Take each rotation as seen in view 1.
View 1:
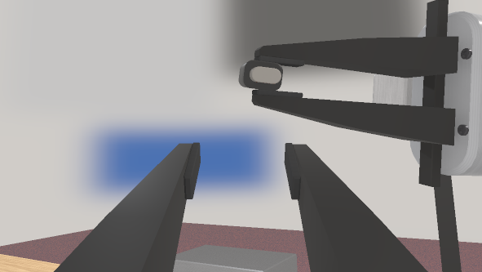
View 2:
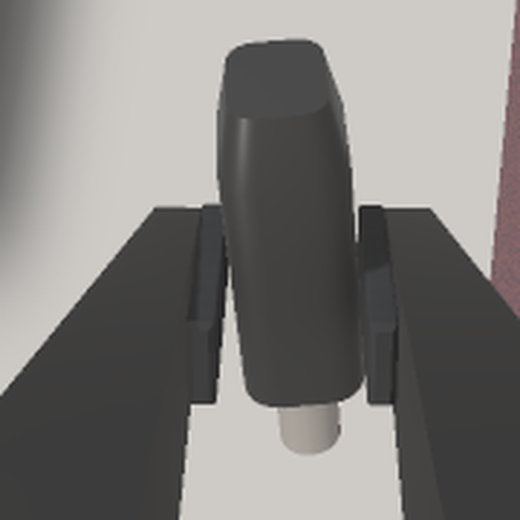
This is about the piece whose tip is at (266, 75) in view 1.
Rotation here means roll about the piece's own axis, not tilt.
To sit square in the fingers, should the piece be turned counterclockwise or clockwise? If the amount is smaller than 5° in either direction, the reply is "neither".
neither

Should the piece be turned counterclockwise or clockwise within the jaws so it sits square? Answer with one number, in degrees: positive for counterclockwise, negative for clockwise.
+3
